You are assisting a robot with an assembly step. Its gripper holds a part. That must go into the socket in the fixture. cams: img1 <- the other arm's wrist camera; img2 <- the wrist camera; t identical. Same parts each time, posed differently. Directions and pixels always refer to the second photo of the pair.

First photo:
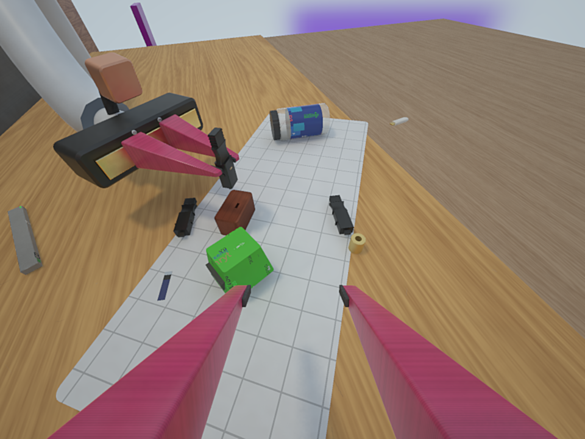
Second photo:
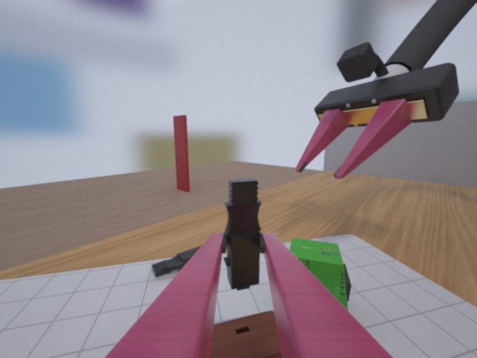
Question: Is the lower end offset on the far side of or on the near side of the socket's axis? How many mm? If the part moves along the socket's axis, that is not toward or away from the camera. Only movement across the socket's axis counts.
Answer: 0 mm

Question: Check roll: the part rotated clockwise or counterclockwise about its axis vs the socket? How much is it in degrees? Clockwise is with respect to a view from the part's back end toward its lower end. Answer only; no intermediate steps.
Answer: 0°

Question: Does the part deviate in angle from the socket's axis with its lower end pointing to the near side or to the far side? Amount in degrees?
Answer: 0°

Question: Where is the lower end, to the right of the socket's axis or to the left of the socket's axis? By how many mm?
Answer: 0 mm

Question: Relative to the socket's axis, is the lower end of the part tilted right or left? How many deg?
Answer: 0°

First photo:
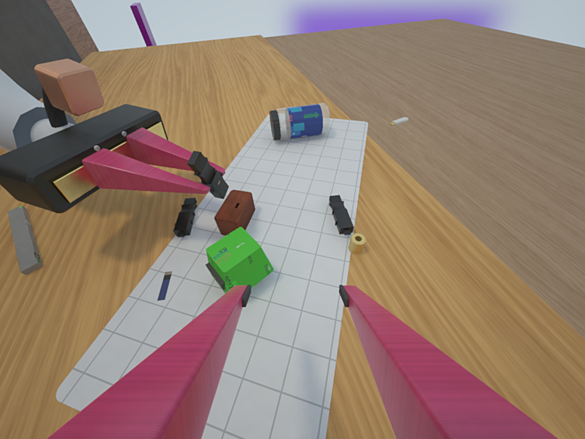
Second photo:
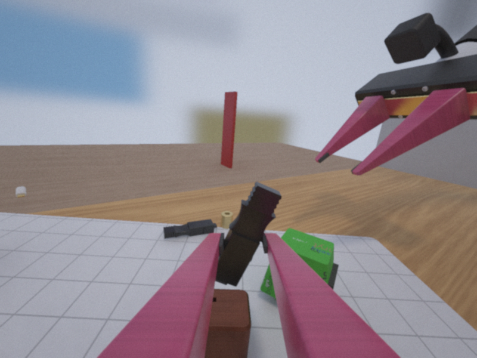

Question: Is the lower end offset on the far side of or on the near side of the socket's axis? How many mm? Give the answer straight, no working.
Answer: 9 mm to the near side

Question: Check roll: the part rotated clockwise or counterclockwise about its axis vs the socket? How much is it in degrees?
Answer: 3° clockwise

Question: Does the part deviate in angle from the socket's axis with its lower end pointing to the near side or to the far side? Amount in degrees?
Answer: 1° to the far side

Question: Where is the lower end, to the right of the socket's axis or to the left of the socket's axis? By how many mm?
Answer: 6 mm right

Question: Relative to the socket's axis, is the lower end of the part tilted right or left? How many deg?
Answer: 20° left
